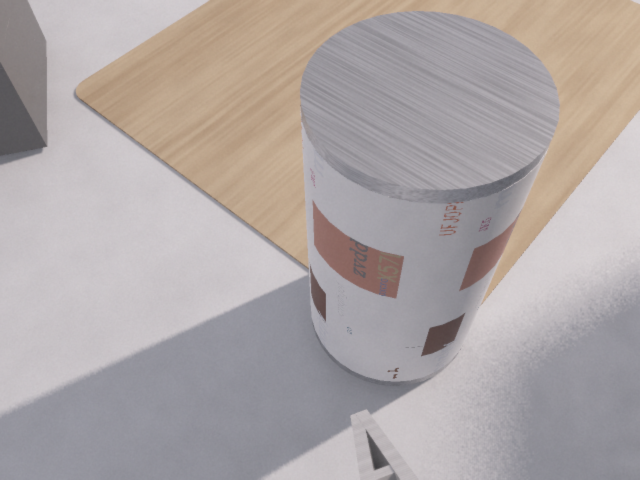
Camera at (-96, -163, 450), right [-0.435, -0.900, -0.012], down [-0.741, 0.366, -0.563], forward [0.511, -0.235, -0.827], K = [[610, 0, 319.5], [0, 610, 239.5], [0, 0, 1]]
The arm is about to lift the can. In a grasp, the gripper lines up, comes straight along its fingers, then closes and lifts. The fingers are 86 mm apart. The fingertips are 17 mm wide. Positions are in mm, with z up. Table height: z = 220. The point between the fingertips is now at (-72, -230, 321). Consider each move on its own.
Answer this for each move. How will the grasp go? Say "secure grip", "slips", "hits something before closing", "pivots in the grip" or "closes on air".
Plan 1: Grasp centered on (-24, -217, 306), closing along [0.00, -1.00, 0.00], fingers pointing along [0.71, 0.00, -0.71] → hits something before closing
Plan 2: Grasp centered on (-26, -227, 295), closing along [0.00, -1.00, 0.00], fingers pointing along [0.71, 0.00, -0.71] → slips
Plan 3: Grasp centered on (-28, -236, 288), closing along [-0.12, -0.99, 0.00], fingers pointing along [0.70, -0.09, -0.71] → slips
